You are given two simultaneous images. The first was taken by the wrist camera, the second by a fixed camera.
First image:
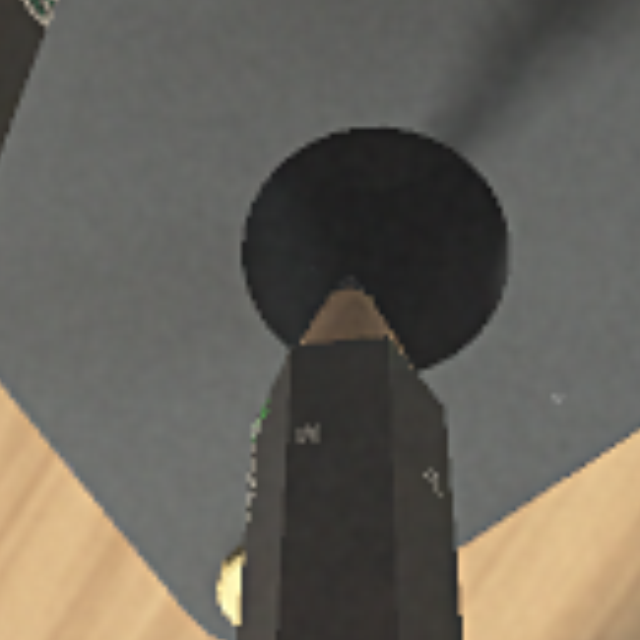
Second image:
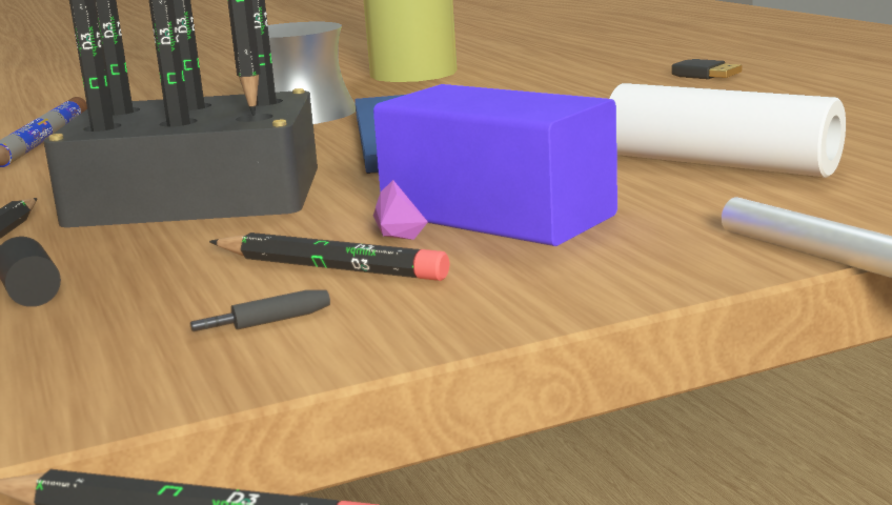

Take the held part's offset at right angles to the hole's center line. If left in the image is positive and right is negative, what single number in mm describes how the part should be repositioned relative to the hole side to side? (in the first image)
-1.6 mm
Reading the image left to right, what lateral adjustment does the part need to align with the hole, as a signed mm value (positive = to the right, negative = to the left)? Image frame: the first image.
+1.6 mm
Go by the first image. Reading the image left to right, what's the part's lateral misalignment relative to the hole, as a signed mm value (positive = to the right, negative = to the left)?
-1.6 mm
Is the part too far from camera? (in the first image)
Yes
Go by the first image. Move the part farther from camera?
No
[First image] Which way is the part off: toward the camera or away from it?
Away from the camera, 1.3 mm.
